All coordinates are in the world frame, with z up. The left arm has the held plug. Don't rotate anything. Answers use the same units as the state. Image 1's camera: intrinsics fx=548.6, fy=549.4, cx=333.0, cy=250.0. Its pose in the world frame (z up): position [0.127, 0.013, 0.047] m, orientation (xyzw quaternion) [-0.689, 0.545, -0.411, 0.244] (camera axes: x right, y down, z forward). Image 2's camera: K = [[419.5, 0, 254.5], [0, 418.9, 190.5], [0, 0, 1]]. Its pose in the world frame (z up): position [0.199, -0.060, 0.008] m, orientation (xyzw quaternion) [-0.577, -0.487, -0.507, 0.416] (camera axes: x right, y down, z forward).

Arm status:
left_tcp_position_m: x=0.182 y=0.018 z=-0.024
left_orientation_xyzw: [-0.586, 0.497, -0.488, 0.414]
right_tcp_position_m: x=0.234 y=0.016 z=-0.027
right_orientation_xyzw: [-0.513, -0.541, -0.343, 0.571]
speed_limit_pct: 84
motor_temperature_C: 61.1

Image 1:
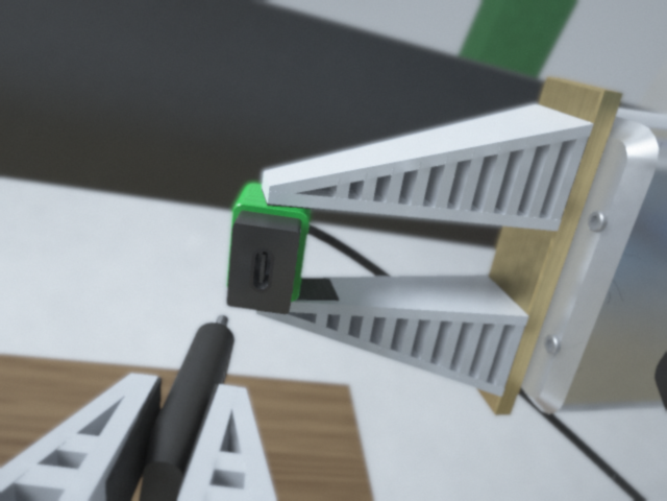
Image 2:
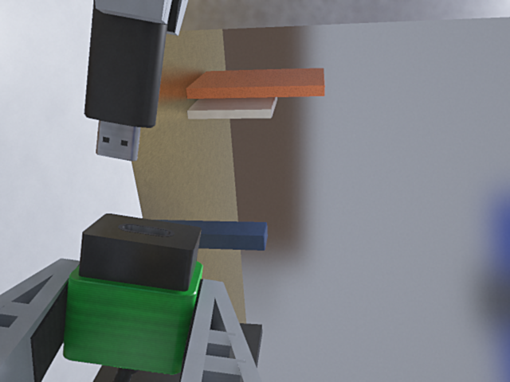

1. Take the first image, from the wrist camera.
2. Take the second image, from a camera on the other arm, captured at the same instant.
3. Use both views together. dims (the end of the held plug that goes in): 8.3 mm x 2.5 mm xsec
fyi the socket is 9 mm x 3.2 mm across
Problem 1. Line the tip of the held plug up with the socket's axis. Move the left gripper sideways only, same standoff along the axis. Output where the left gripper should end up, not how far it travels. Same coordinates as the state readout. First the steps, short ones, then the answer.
Now at x=0.182 y=0.018 z=-0.024
Move by x=0.002 y=-0.004 z=0.009
x: 0.182 + 0.002 = 0.184
y: 0.018 - 0.004 = 0.014
z: -0.024 + 0.009 = -0.015
Final answer: x=0.184 y=0.014 z=-0.015
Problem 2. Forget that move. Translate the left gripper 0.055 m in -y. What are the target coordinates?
x=0.182 y=-0.037 z=-0.024
